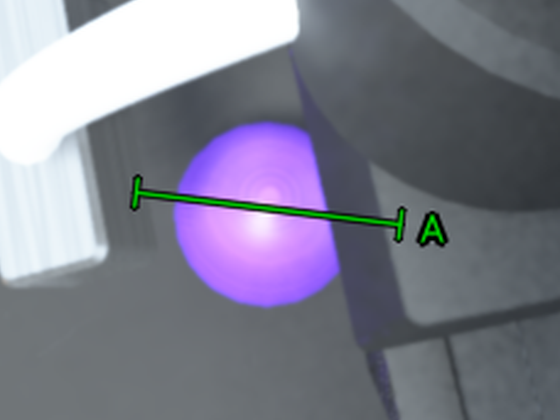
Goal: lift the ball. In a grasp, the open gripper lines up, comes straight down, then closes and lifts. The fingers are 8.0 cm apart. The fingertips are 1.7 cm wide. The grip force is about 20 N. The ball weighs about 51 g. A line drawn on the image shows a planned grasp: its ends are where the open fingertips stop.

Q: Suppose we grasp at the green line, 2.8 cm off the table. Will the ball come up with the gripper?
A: Yes
